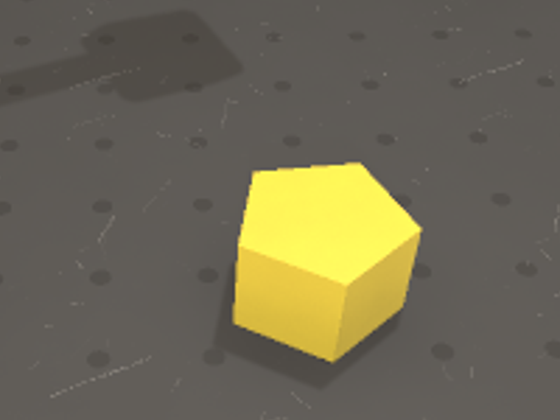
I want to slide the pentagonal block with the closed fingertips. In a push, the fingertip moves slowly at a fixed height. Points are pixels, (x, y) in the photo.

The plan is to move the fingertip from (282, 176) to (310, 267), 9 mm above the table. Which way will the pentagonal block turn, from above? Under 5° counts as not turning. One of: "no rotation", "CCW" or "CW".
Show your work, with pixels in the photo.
In the photo, it goes mostly down.
The center of mass is at (317, 257). Projected to the push's height, it's at (314, 279).
The push's line passes through the center of mass.
Pushing down, through the center of mass, slides it with almost no turn.
Answer: no rotation
